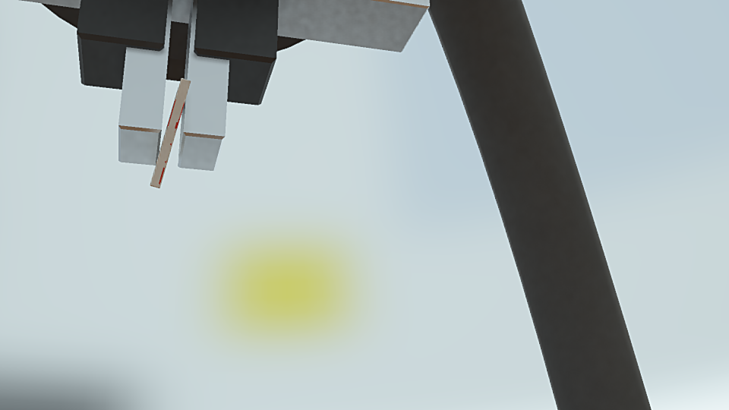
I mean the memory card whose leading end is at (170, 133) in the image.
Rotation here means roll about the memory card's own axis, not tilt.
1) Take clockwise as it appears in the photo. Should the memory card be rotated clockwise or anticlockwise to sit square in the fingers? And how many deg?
Anticlockwise, 11°
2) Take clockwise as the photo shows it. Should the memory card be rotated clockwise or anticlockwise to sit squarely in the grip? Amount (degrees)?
Anticlockwise, 11°
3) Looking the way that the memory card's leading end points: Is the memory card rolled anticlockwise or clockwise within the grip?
Anticlockwise
